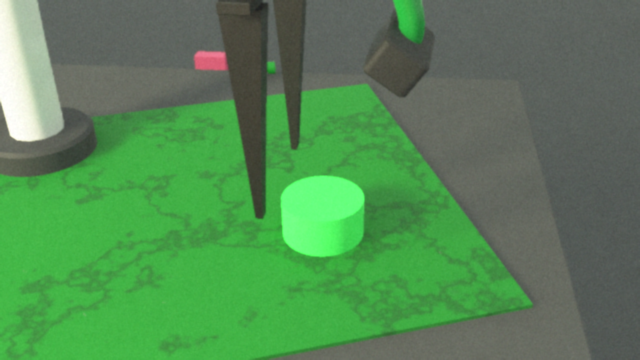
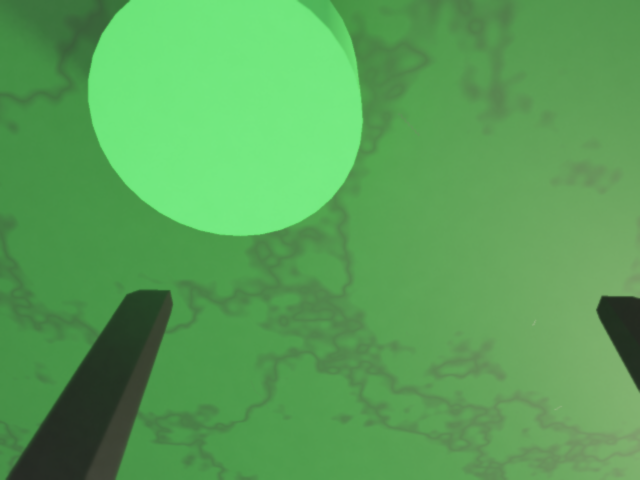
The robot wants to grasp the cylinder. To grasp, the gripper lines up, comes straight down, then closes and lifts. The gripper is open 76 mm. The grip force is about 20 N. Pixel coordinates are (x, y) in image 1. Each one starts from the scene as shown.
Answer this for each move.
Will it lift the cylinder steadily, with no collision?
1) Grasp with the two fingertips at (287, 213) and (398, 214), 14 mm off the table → No.
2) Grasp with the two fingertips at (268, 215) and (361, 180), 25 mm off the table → Yes.
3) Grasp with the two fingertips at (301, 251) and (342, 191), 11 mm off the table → Yes.
